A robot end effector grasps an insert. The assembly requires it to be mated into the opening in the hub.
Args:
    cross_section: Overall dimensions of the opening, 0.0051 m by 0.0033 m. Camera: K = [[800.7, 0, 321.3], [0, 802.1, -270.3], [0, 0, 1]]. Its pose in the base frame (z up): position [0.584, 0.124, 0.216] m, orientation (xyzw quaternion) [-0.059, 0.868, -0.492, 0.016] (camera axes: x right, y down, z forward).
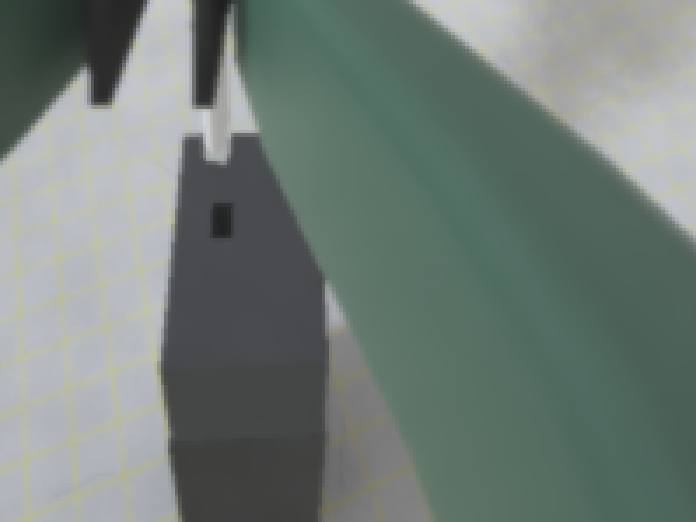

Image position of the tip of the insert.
(218, 145)
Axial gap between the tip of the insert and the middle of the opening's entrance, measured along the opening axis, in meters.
0.0271 m
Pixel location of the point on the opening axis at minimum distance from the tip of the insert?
(215, 114)
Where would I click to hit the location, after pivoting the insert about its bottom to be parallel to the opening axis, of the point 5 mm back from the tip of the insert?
(217, 123)
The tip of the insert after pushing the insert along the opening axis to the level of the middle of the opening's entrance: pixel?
(224, 251)
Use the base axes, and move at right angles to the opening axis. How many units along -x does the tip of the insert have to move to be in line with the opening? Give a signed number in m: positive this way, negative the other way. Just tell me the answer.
-0.0014
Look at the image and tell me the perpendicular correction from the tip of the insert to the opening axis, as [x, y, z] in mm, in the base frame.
[1.4, -4.4, 0.0]
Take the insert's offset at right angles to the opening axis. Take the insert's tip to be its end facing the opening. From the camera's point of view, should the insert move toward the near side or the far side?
Toward the far side.
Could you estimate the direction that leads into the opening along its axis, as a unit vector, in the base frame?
[0.00, 0.00, -1.00]
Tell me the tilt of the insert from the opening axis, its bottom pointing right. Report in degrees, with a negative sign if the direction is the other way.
0
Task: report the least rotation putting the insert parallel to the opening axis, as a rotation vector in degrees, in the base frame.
[0, 0, 0]
